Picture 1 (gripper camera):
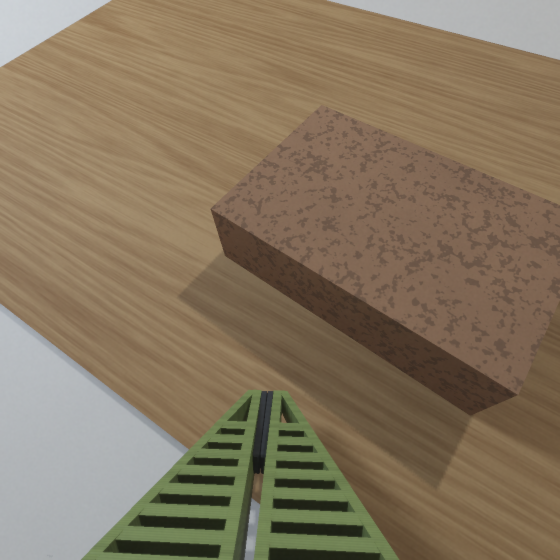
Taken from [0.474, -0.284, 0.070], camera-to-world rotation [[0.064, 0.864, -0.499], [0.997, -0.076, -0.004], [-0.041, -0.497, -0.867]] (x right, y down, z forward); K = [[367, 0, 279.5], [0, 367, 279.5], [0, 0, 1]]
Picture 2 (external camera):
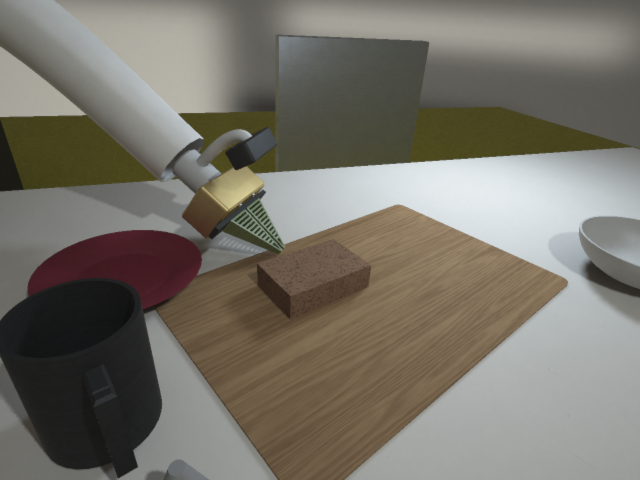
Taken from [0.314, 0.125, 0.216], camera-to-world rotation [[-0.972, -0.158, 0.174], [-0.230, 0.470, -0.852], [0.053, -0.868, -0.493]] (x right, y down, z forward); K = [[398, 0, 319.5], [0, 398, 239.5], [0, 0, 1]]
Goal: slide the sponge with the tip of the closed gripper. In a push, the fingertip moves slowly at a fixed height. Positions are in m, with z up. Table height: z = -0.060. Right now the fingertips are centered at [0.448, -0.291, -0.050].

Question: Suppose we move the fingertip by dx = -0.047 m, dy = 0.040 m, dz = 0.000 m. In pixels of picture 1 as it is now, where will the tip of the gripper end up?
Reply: [367, 264]

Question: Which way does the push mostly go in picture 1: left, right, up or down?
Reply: up

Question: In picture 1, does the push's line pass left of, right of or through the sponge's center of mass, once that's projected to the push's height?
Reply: Through it

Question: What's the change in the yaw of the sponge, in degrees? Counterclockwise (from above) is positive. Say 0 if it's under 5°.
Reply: 0

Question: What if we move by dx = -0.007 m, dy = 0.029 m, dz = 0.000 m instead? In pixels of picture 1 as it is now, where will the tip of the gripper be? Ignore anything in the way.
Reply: [356, 369]

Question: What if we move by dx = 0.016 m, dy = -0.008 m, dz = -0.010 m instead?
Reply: [246, 460]
